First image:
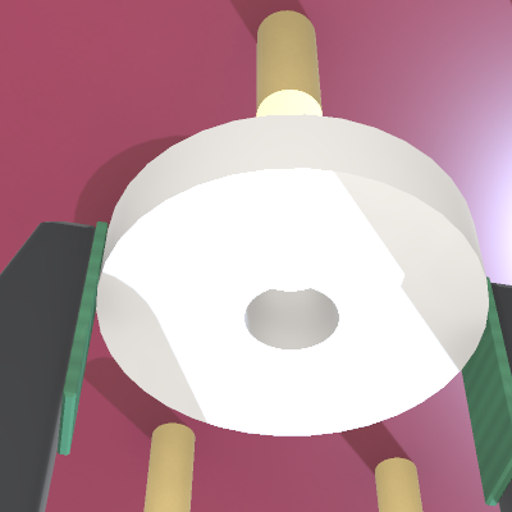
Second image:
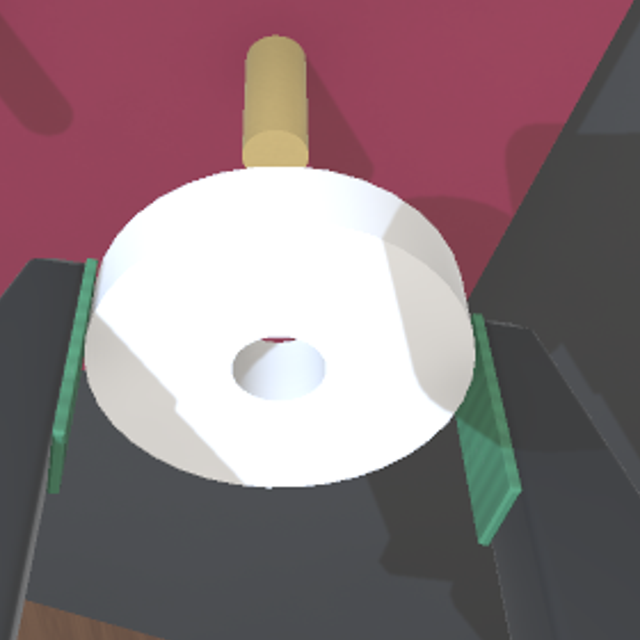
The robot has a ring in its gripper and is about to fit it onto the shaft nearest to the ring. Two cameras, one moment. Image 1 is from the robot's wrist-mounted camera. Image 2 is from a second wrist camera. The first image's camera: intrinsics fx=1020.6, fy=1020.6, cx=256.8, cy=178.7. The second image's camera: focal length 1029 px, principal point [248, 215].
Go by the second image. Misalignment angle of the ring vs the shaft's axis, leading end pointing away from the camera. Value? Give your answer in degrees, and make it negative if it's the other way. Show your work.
If it were straight, the ring would be seen about 48° from end-on
It's seen about 45° from end-on
Its back end leans 48 - 45 = 3° towards the camera, so its leading end points away from the camera
Answer: 3

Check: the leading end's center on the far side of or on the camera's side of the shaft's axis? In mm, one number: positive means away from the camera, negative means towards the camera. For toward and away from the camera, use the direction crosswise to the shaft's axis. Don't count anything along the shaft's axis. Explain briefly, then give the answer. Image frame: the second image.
The second image: leading end at [278, 311], shaft at [275, 156]
The first image: leading end at [290, 260], shaft at [289, 117]
Let g be the gap along the axis, d the offset away from the second image's camera, and s the offset to the right in the second image
s ≈ 0.4 mm
In the second image it looks 16.3 mm out along the axis: 0.63 g + 0.77 d = 16.3
In the first image it looks 14.9 mm out along the axis: 0.55 g - 0.84 d - 0.03 s = 14.9
Solving: g = 26.4 mm, d = -0.5 mm
Answer: -0.5

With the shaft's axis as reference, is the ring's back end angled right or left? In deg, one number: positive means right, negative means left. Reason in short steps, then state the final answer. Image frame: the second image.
Leading end at [278, 311]
10 mm back along its center line: [279, 383]
If it were straight, that would be at [278, 387]
The difference has a component of 1.0 px right
At about 10.22 px/mm, that's 1.0 / 10.22 = 0.1 mm
Its back end leans asin(0.1 / 10) = 1° that way, so its leading end points left
Answer: 1

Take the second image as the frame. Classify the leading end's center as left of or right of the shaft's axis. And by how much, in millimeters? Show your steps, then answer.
Leading end at [278, 311], shaft at [275, 156]
Gap along the axis ≈ 26.3 mm
Pushed straight on, it lands at [278, 153]
Its miss has a component of 3.4 px right
Scale that way ≈ 8.05 px/mm
Offset = 3.4 / 8.05 = 0.4 mm
Answer: Right, 0.4 mm

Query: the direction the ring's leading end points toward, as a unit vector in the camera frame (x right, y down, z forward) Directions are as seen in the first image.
[0.01, -0.64, 0.77]

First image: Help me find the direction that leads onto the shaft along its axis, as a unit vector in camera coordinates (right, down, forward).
[0.00, -0.60, 0.80]

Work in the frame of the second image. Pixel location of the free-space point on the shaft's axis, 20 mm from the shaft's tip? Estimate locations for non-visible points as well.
[274, 271]

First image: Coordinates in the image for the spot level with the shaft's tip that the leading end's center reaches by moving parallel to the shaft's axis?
[286, 121]

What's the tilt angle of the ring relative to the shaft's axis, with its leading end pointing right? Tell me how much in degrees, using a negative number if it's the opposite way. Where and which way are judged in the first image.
1

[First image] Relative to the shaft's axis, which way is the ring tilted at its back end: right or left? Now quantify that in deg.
Left, 1 degree

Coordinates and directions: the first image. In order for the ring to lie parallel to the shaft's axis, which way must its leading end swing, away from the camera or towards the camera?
Away

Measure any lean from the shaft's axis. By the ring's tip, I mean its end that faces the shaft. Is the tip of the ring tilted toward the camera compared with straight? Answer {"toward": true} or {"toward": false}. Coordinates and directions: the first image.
{"toward": true}
